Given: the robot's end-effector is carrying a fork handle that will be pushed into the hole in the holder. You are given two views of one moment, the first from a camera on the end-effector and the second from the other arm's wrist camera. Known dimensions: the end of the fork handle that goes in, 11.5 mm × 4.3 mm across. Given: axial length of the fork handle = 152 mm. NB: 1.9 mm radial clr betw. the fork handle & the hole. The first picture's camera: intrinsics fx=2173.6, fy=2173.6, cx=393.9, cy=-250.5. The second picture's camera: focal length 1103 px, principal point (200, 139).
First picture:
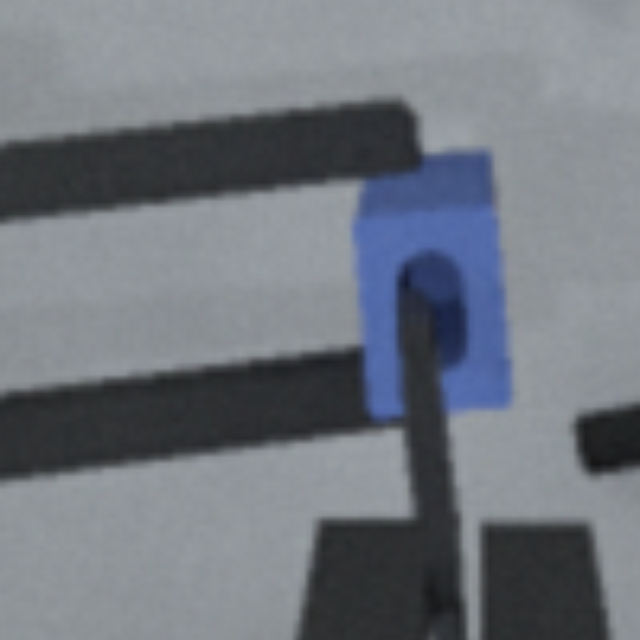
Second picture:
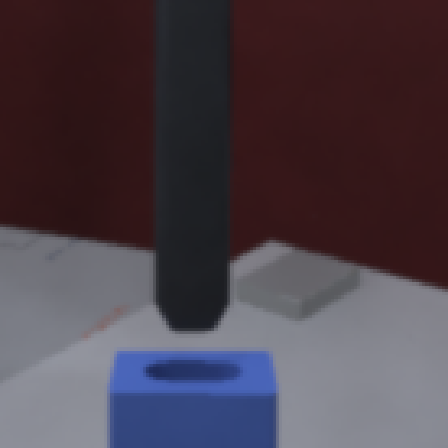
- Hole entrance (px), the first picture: (432, 312)
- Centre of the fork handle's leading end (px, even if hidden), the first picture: (416, 327)
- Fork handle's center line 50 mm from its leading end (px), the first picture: (429, 457)
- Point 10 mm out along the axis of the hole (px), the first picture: (431, 333)
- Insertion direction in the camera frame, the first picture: [0.03, 0.01, 1.00]
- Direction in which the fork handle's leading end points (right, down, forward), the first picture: [-0.02, 0.01, 1.00]
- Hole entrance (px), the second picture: (193, 370)
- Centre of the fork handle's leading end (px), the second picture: (192, 329)
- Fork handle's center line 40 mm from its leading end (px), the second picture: (193, 66)
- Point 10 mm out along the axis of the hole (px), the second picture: (193, 308)
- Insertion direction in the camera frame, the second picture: [-0.01, 0.99, 0.16]
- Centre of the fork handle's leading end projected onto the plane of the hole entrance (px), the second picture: (192, 375)
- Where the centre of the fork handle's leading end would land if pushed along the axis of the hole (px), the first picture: (417, 312)
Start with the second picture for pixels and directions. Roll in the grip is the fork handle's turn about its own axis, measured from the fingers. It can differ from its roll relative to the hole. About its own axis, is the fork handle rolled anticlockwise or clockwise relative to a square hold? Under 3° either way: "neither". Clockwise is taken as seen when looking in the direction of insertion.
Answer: Anticlockwise
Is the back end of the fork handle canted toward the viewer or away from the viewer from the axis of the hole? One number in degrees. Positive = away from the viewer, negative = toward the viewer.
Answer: 3
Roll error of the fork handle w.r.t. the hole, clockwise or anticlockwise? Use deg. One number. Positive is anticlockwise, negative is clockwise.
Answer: 2
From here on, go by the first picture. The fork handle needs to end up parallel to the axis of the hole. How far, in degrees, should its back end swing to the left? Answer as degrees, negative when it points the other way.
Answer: 3
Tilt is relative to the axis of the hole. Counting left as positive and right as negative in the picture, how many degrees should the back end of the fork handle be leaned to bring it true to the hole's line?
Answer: 3°
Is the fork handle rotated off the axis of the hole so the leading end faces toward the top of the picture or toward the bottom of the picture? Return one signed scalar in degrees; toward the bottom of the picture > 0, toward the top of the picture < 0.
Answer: 0
